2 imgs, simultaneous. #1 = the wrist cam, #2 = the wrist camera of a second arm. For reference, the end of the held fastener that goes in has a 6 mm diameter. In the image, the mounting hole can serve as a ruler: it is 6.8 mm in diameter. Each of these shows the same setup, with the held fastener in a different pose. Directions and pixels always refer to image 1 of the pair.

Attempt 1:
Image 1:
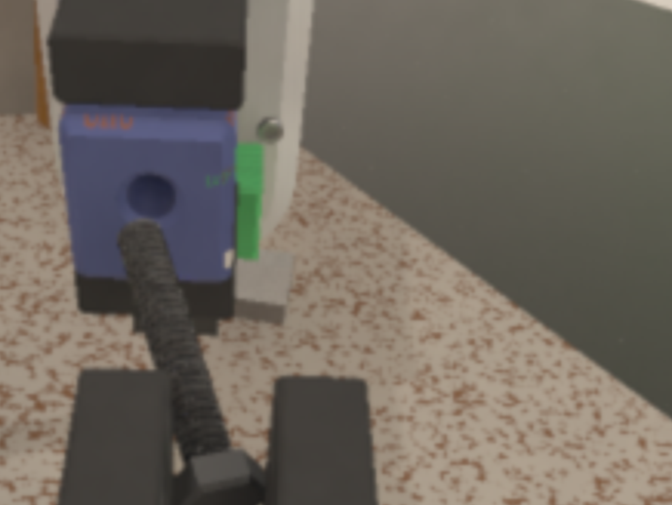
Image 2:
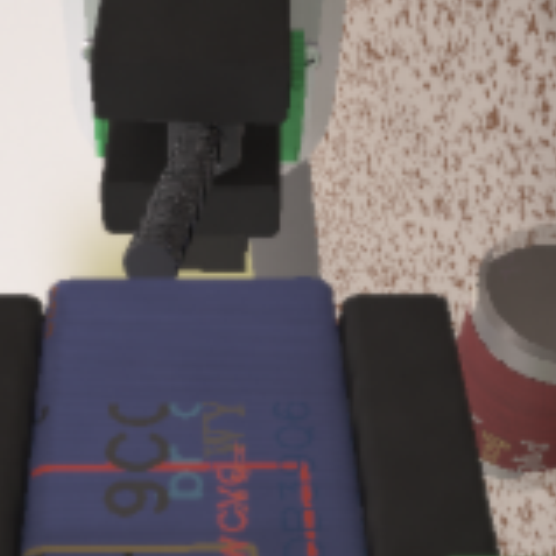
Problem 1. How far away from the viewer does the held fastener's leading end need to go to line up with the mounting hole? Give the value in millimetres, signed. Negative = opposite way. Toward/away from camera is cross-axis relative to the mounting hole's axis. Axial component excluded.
2
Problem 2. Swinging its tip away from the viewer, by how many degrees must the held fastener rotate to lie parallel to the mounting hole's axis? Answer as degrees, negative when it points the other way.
7
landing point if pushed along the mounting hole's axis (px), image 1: (146, 185)

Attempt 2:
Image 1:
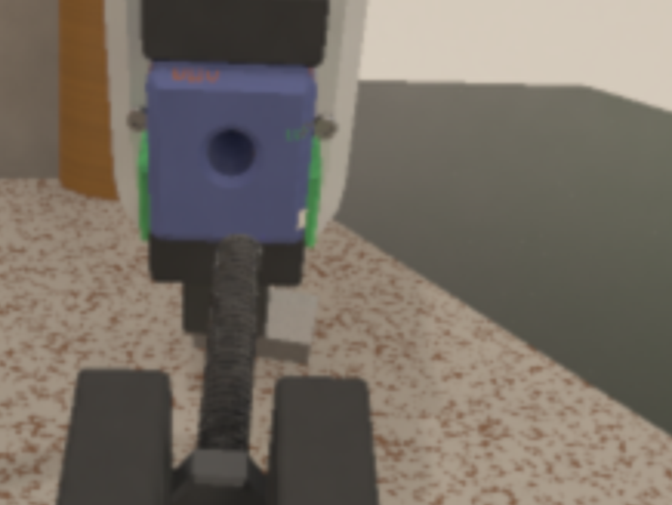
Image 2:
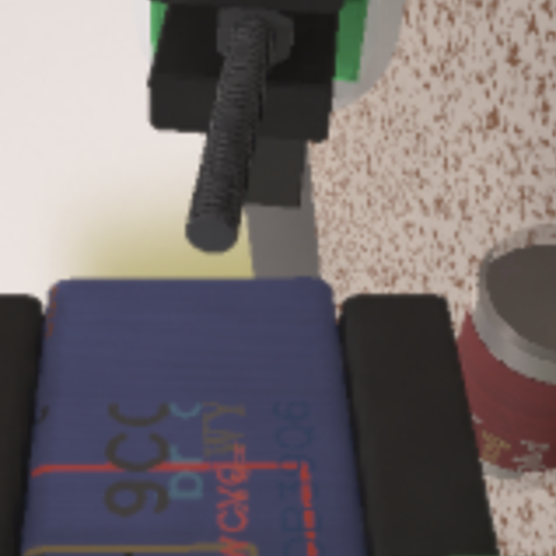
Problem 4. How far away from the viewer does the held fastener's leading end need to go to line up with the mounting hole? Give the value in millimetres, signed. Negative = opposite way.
-4
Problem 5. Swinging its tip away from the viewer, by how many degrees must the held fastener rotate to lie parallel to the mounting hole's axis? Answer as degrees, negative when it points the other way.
10
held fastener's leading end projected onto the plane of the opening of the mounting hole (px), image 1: (240, 184)

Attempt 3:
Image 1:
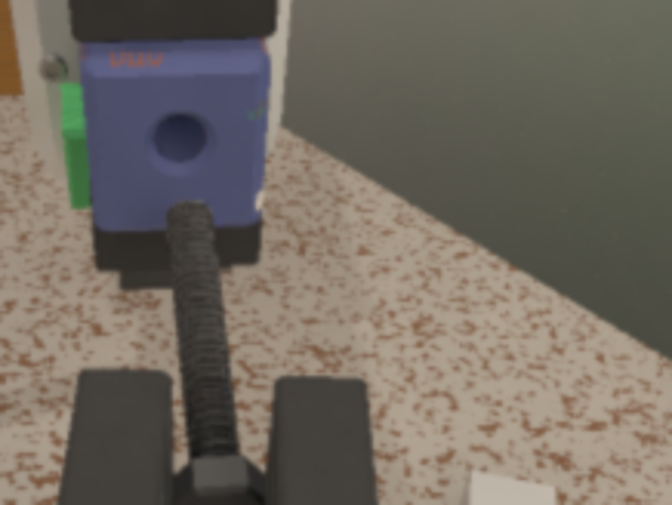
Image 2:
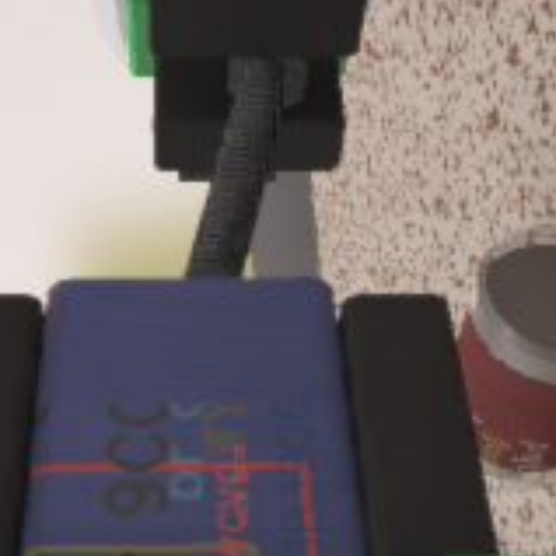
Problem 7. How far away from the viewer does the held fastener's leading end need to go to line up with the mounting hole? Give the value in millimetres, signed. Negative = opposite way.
-4
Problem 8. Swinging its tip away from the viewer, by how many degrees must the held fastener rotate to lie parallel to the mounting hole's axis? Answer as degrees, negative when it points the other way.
12
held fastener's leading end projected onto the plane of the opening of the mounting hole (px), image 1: (182, 170)

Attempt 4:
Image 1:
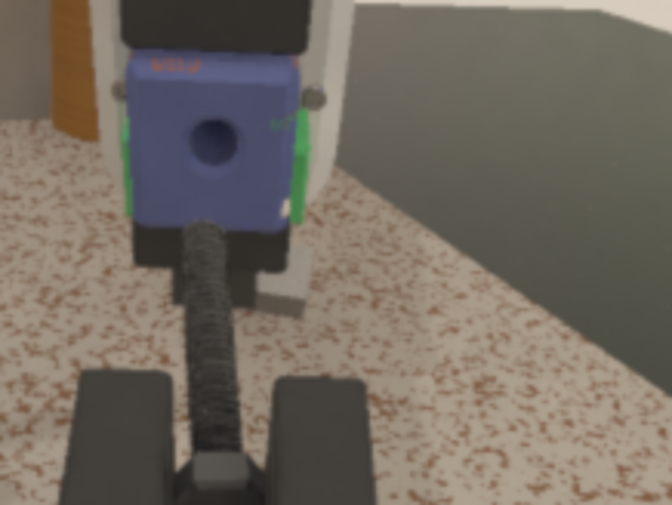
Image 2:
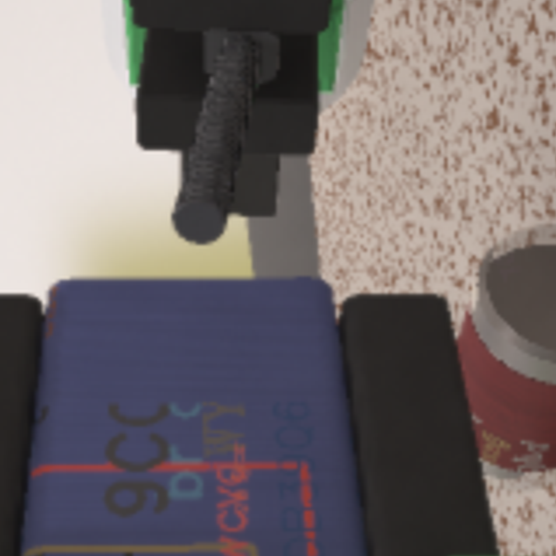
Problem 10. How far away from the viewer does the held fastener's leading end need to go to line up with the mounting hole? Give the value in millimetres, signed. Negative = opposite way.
-3
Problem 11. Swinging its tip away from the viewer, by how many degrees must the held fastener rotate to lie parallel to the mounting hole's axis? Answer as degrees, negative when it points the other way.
9
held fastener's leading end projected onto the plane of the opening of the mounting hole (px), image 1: (207, 164)

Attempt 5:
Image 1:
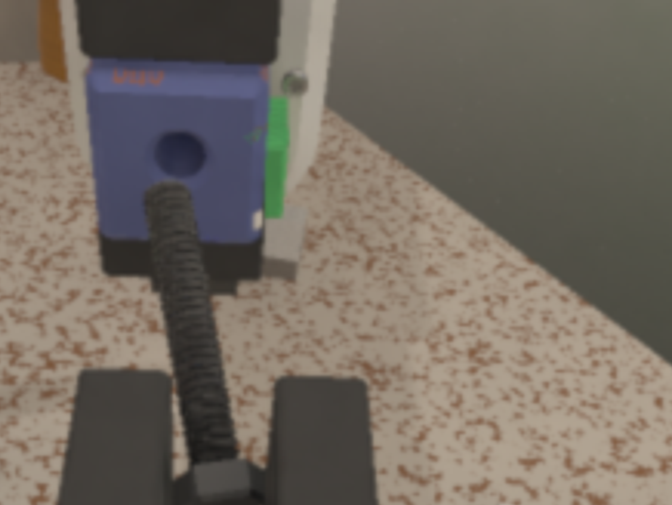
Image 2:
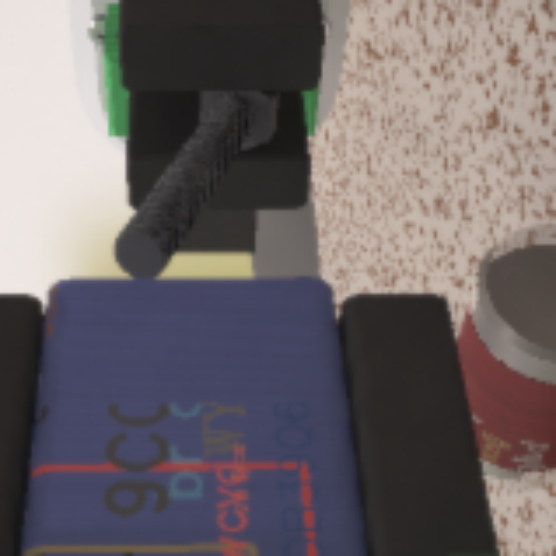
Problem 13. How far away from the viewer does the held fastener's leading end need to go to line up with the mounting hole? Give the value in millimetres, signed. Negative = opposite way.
4
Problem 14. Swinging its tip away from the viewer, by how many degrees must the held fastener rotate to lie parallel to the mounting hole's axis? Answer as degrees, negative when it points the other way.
17
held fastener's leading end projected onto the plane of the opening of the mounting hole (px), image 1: (172, 135)

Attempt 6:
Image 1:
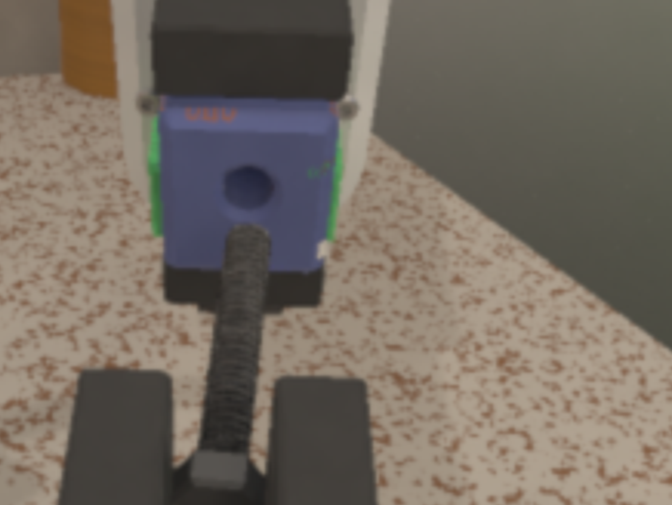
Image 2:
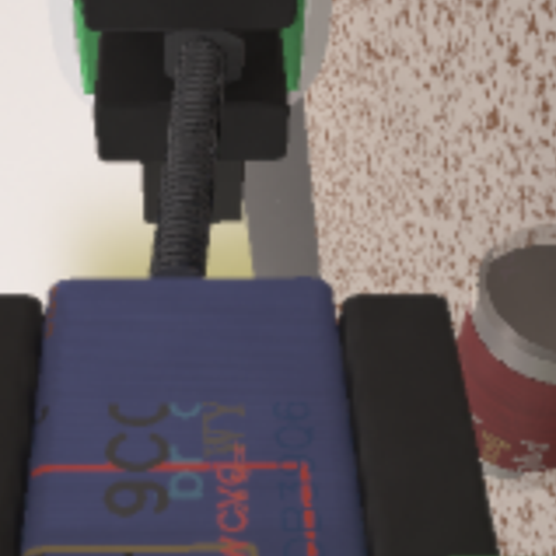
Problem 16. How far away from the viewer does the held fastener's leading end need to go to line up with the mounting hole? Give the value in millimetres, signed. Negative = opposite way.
0
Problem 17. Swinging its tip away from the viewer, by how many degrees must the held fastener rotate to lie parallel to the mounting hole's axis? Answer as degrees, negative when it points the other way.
5
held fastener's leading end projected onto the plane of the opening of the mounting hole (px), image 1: (249, 195)
